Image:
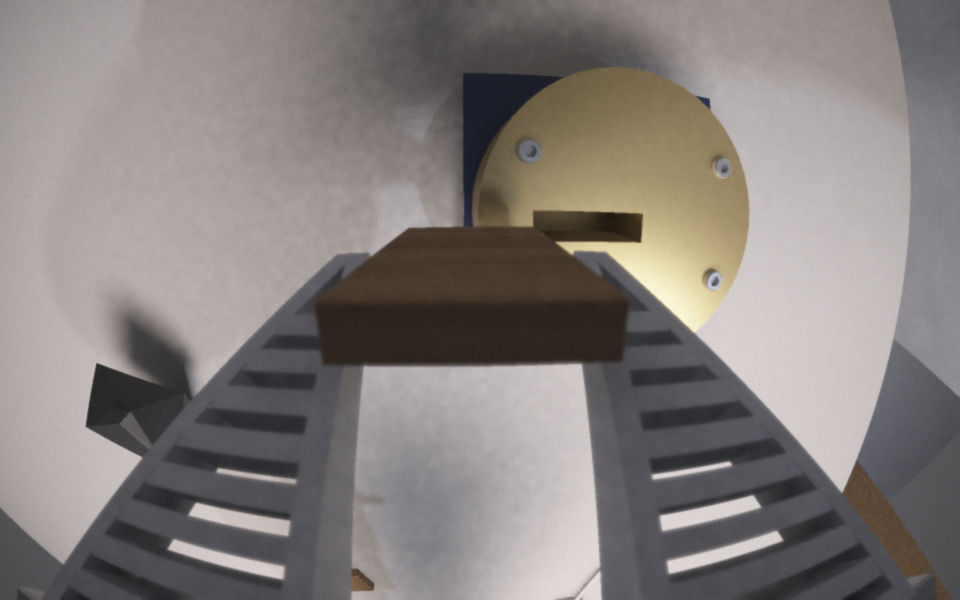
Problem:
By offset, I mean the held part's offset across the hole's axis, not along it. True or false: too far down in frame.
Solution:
True
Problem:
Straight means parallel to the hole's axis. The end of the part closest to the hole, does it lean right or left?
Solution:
It leans right.
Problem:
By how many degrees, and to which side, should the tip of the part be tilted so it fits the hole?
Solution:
3° to the left
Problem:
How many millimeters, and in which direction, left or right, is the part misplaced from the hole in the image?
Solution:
28 mm, left
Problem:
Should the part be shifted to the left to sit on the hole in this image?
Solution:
No
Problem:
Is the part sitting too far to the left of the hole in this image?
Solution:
Yes
